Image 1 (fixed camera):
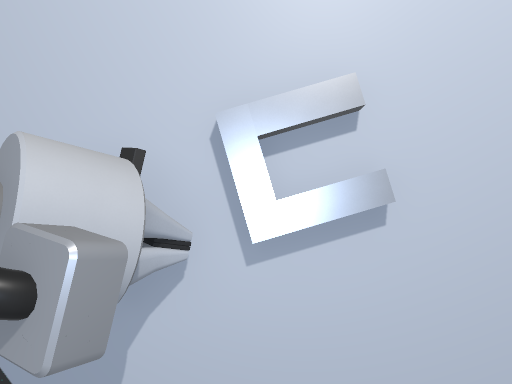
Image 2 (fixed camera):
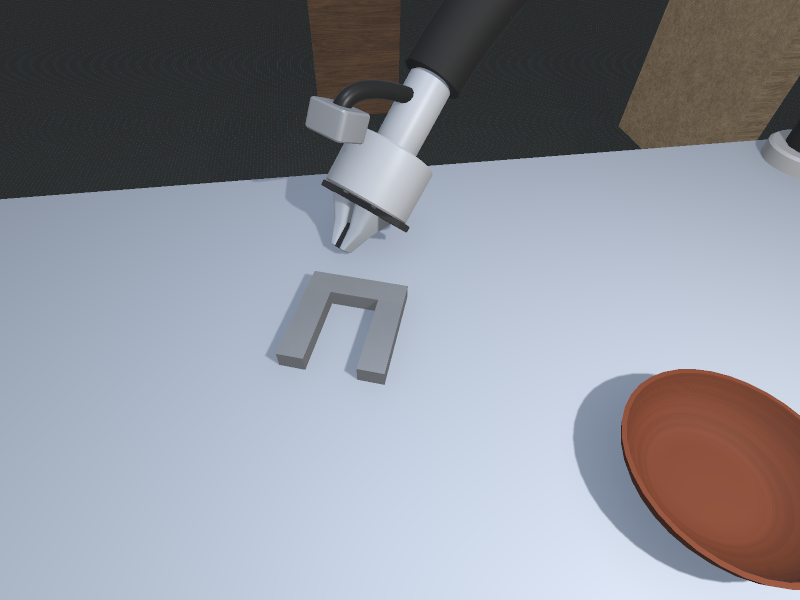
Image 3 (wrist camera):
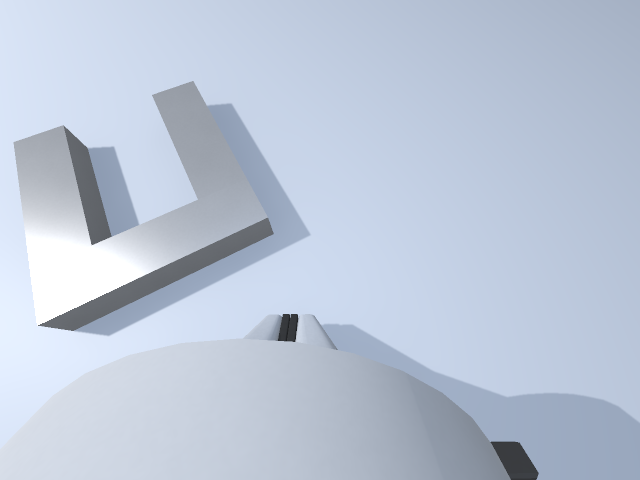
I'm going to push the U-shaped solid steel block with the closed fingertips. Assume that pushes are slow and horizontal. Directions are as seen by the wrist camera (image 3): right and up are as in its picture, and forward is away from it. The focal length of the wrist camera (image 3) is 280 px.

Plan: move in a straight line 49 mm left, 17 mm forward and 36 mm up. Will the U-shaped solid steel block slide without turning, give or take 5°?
Yes
